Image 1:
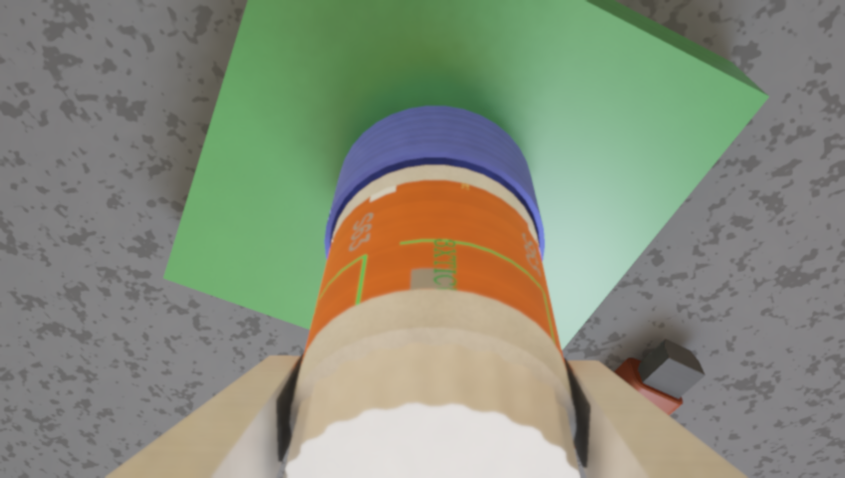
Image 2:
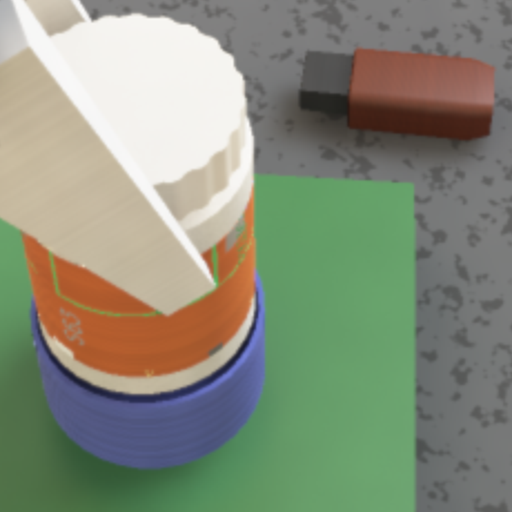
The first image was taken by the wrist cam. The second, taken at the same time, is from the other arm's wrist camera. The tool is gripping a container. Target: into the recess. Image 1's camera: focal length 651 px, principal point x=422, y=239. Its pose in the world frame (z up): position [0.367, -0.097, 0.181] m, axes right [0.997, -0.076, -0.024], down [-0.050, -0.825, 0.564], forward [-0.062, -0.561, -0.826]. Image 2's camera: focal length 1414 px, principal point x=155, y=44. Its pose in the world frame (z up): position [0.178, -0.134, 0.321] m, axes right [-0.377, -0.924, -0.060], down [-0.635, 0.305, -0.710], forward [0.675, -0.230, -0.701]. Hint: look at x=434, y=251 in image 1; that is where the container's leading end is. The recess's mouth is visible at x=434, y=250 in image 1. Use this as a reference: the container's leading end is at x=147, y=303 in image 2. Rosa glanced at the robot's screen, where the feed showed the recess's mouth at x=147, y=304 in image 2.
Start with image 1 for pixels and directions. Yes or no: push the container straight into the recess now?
Yes. It's lined up and straight, so push it straight in.
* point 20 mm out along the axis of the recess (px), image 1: x=433, y=303
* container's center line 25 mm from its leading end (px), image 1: x=433, y=319
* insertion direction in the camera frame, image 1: [0.02, -0.56, 0.83]
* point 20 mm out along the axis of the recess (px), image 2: x=141, y=251
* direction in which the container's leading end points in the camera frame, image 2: [0.06, 0.71, 0.70]
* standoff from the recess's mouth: 0.2 mm
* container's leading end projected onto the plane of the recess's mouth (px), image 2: x=147, y=303
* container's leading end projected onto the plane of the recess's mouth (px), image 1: x=434, y=251
